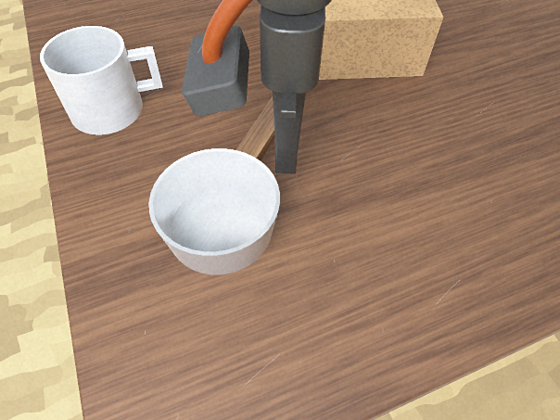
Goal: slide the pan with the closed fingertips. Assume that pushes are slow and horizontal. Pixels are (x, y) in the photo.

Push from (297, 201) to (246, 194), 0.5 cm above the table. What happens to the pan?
It slides, and turns counterclockwise by about 20° (seen from above).
